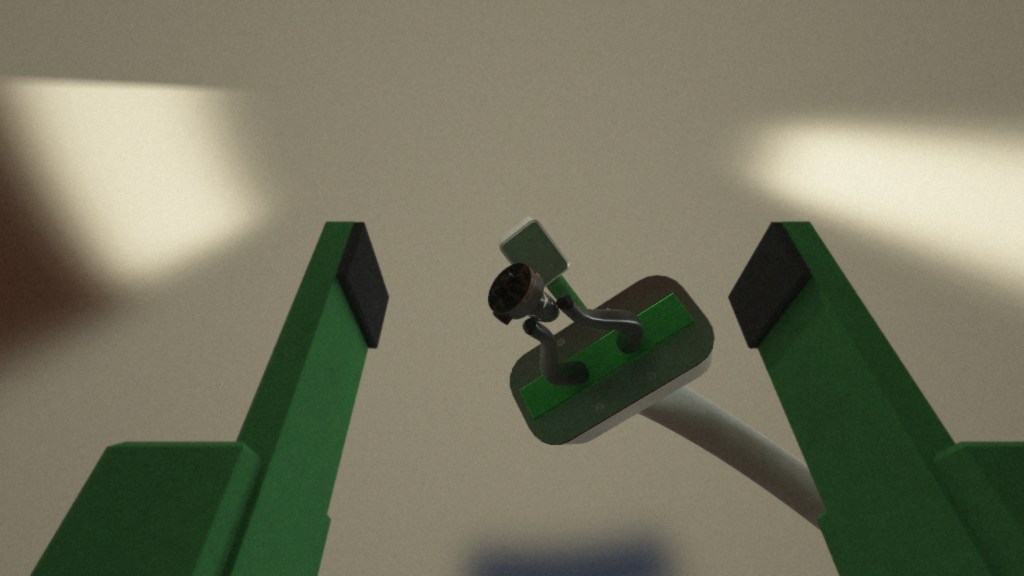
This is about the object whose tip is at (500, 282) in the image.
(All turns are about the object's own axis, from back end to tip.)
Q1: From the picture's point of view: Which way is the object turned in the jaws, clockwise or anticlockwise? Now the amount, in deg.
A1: Anticlockwise, 20 degrees

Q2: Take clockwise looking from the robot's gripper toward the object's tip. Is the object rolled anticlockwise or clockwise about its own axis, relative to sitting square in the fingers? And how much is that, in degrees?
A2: Clockwise, 20 degrees

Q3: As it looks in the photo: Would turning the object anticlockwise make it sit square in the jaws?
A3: No
